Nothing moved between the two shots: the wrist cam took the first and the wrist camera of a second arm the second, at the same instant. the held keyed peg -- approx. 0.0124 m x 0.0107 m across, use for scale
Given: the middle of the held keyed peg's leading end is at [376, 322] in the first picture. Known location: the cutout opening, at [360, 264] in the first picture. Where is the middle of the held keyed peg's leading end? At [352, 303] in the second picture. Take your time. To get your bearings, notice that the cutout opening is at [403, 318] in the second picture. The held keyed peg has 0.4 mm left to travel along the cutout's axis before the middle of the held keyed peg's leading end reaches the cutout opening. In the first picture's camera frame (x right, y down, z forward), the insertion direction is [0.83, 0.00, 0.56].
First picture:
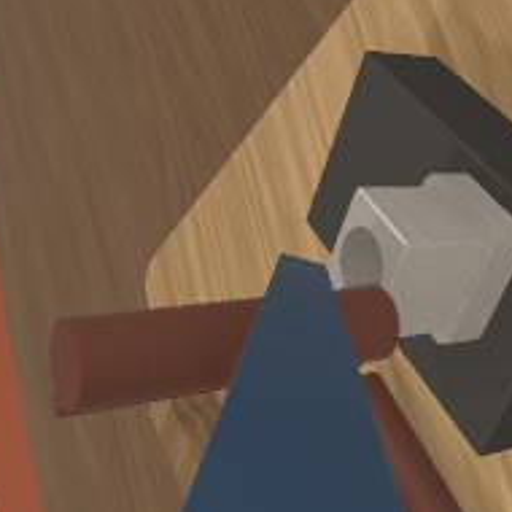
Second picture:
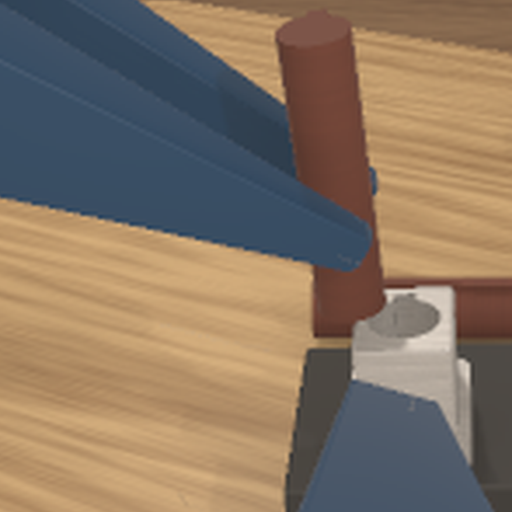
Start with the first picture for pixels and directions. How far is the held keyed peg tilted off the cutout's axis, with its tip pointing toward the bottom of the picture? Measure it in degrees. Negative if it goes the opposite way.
0
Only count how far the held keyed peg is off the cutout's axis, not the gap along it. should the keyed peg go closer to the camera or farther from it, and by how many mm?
farther from the camera, 3 mm
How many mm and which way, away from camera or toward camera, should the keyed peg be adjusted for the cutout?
3 mm away from the camera.
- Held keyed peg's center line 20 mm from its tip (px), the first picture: [256, 339]
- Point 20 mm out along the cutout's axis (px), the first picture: [239, 273]
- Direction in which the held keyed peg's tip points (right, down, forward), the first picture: [0.80, 0.01, 0.60]
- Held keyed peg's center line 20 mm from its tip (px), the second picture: [335, 189]
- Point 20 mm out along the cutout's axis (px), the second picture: [395, 201]
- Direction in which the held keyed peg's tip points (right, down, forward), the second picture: [0.09, 0.81, 0.58]
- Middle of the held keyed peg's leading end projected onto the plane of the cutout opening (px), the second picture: [352, 305]
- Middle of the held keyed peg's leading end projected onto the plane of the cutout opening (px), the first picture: [378, 322]
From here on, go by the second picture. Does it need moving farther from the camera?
No.
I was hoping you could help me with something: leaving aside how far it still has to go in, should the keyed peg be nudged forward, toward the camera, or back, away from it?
forward
